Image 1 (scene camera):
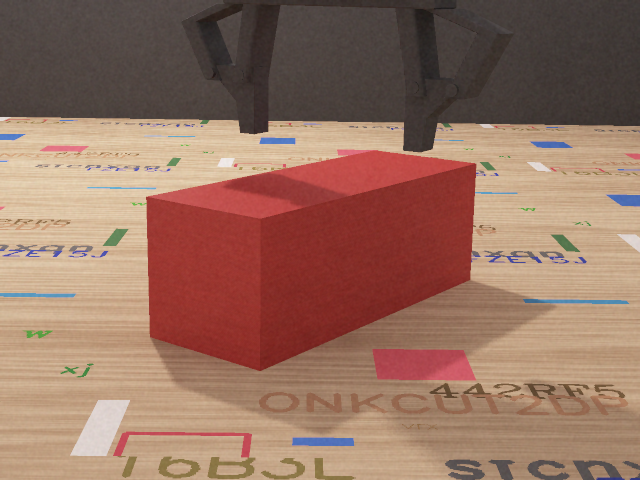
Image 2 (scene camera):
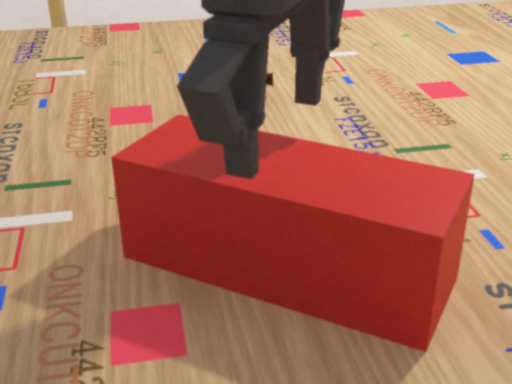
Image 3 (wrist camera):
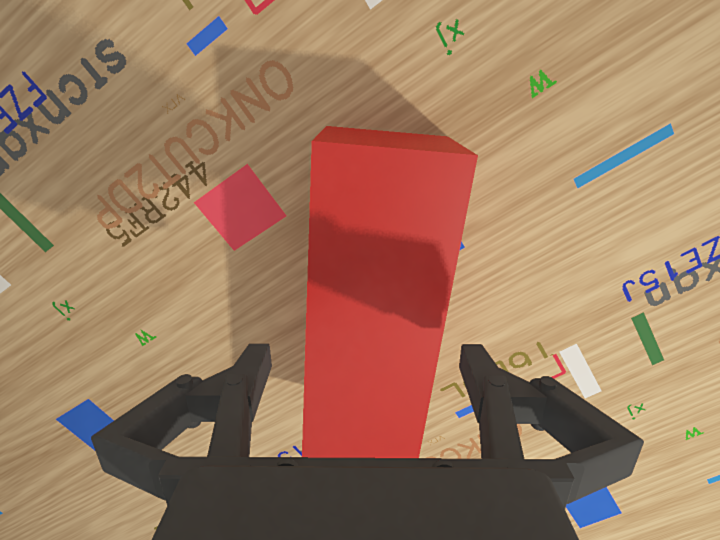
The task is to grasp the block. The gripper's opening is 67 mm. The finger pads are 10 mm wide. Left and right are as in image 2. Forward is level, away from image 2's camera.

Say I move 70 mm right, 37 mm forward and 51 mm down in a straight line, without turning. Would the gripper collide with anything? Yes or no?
Yes
